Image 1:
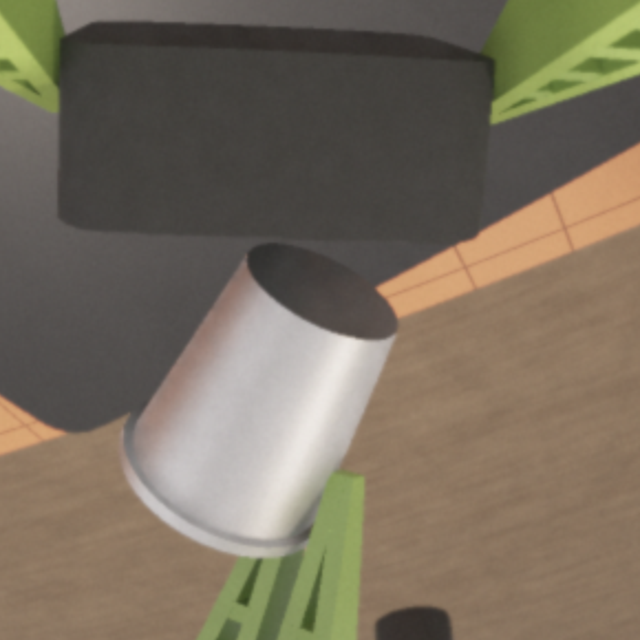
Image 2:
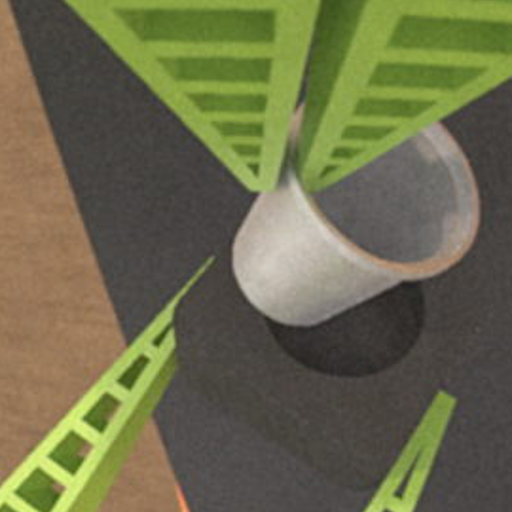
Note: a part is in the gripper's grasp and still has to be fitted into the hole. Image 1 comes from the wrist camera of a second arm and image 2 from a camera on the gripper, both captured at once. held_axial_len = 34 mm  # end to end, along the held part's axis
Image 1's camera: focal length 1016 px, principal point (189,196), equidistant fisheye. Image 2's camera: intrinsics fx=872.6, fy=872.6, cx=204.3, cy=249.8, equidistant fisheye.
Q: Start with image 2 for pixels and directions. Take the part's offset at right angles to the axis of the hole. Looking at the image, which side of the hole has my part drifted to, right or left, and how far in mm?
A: Left, 11.0 mm
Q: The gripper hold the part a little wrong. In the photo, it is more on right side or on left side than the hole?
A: Left side
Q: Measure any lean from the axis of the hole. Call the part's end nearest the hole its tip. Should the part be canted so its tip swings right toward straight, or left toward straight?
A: Right
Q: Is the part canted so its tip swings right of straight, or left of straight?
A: Left
